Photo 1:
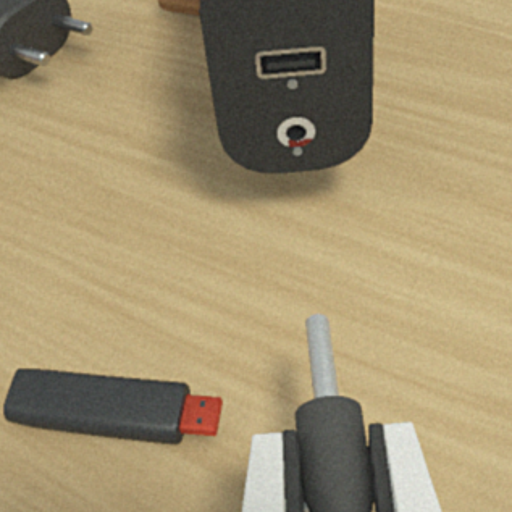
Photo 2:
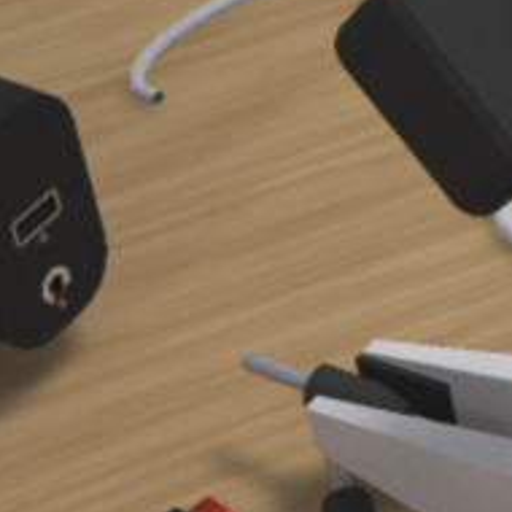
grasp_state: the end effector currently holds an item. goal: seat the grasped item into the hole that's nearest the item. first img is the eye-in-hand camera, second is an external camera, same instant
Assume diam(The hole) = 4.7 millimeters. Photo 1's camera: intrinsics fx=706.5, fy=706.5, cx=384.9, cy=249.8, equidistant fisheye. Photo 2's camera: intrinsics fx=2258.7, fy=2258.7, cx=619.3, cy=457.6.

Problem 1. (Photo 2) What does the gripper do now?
It's lined up and straight, so guide it straight in.
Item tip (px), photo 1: (316, 318)
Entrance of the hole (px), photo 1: (296, 132)
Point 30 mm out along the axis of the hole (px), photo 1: (306, 233)
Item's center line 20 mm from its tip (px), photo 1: (329, 423)
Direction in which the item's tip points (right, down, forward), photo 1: [-0.15, -0.74, 0.65]
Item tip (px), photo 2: (245, 359)
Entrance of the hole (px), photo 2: (56, 284)
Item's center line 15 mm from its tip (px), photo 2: (306, 383)
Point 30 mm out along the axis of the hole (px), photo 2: (169, 328)
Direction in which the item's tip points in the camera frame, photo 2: [-0.87, -0.33, 0.38]
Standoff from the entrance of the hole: 49.1 mm
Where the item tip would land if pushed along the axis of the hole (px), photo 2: (56, 286)
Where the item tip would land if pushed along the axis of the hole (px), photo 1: (296, 134)
